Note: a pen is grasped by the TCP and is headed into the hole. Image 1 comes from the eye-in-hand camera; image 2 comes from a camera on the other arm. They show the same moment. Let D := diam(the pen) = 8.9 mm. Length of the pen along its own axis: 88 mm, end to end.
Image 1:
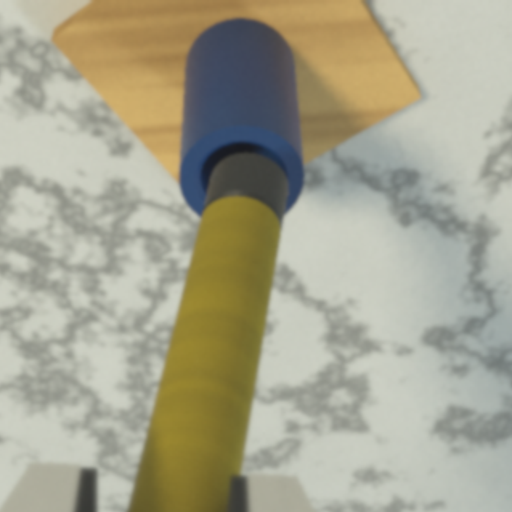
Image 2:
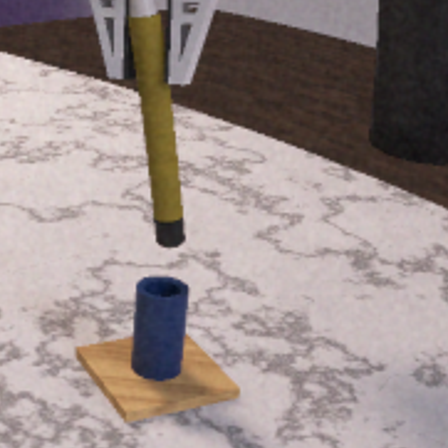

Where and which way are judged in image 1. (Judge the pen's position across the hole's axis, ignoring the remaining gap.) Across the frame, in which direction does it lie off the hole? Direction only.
right
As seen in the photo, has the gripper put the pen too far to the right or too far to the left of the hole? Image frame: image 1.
It has put it too far to the right.
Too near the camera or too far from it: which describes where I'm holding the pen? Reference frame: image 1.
Too near the camera.
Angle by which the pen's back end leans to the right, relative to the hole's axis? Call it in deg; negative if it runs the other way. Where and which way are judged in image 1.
-8
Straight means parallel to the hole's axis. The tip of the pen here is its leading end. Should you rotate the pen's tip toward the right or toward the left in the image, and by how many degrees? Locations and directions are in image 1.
Toward the left, 8°
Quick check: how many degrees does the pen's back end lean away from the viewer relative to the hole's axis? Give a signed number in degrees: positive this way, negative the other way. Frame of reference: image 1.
+1
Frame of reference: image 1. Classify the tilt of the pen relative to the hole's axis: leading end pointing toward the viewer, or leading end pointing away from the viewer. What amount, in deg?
Toward, 1°
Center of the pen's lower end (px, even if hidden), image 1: (250, 180)
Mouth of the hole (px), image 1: (241, 180)
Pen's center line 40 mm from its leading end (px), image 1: (193, 454)
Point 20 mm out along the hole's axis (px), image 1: (243, 284)
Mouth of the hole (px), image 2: (162, 287)
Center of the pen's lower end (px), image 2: (170, 243)
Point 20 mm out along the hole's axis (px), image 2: (166, 224)
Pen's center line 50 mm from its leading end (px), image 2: (152, 77)
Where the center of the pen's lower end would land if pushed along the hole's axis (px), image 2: (168, 276)
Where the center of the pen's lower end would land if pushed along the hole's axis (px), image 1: (249, 127)
